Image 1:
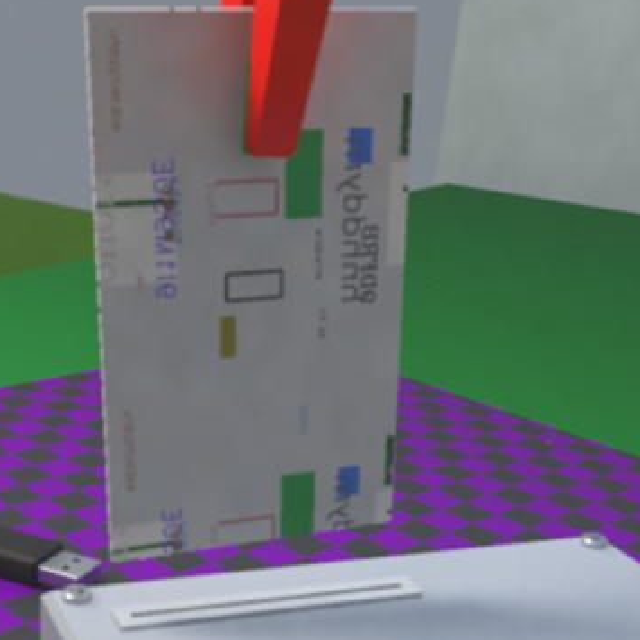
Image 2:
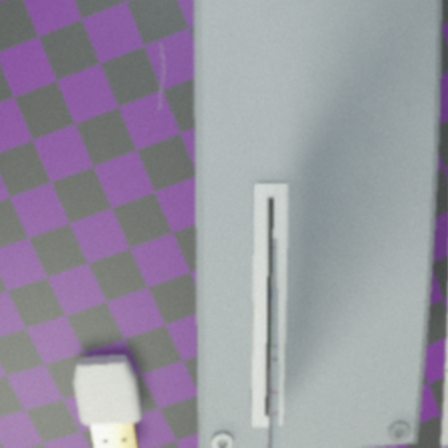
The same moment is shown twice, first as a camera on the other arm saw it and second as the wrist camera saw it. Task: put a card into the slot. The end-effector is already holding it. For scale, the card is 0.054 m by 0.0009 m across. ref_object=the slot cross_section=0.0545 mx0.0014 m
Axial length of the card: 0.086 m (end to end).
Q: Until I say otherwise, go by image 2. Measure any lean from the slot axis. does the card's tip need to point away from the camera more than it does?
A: yes
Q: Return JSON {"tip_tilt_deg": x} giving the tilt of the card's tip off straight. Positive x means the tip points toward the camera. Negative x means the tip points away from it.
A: {"tip_tilt_deg": 2}
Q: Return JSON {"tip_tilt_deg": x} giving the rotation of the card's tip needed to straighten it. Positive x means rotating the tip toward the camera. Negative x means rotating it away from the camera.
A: {"tip_tilt_deg": -2}
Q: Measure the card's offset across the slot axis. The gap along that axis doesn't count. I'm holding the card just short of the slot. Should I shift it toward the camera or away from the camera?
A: I should shift it toward the camera.
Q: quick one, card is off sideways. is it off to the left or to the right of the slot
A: to the left
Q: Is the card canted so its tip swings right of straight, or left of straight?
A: Right
